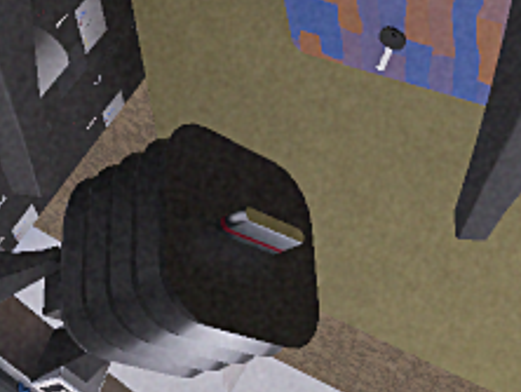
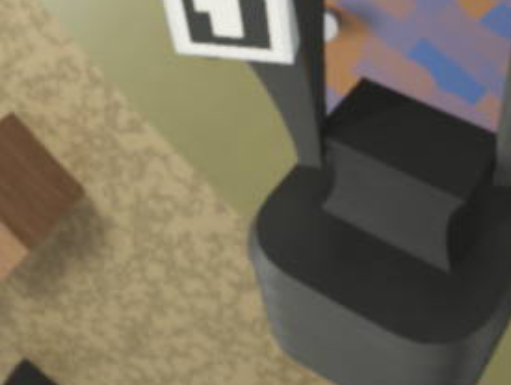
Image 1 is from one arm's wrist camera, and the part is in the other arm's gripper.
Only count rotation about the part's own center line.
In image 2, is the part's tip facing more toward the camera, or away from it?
Away

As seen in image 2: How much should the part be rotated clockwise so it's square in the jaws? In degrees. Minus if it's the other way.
-24
